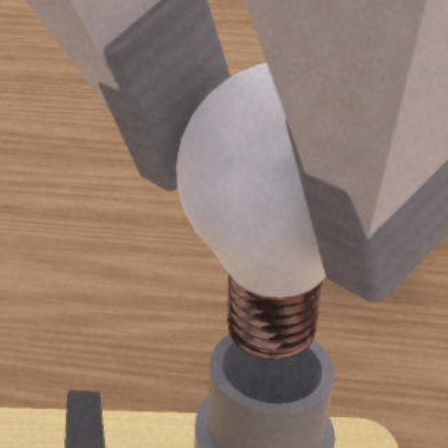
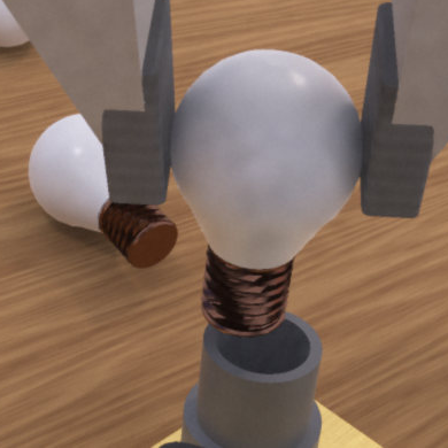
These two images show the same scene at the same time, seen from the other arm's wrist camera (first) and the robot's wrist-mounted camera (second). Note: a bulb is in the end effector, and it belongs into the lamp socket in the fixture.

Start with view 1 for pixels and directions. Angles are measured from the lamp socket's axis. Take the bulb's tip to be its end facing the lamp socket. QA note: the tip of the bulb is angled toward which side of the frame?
Right
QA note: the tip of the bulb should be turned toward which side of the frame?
Left
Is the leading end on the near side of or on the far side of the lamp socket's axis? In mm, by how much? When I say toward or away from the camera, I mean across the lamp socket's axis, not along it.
far side, 5.0 mm
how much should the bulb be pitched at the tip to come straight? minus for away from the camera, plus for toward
+3°
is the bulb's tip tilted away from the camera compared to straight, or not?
yes
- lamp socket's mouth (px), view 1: (271, 366)
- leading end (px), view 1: (270, 329)
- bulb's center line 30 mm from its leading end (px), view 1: (282, 175)
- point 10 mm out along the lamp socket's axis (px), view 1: (277, 319)
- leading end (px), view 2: (242, 310)
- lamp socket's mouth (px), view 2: (262, 342)
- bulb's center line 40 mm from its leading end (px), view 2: (274, 91)
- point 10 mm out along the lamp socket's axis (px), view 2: (270, 290)
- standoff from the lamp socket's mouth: 3.2 mm
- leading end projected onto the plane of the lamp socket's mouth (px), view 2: (240, 326)
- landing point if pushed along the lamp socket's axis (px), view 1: (269, 344)
